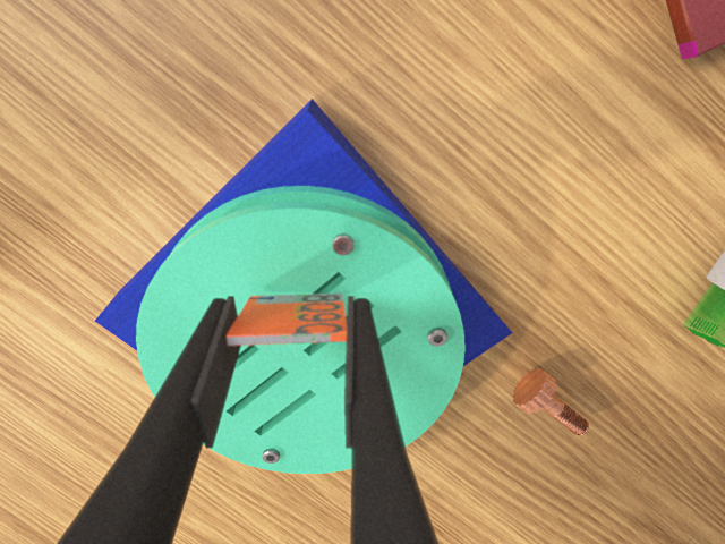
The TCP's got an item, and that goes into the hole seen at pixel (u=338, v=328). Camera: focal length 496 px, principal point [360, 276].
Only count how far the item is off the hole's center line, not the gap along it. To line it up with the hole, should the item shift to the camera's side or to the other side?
the other side

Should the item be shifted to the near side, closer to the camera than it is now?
No

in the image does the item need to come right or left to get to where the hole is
right

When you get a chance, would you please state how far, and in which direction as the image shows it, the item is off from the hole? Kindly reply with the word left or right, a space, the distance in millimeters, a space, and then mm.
left 11.8 mm

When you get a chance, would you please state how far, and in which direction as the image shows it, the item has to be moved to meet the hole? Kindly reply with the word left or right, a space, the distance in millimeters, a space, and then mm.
right 11.8 mm

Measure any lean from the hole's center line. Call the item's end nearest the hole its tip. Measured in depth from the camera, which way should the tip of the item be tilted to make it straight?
Toward the camera

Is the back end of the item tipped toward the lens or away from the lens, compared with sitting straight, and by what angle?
Toward the lens, 16°

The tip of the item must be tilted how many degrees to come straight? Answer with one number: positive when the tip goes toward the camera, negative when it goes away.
+16°

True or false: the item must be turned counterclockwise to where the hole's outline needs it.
True

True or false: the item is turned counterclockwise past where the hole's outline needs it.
False

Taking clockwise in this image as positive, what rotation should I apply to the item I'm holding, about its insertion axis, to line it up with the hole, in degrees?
-42°
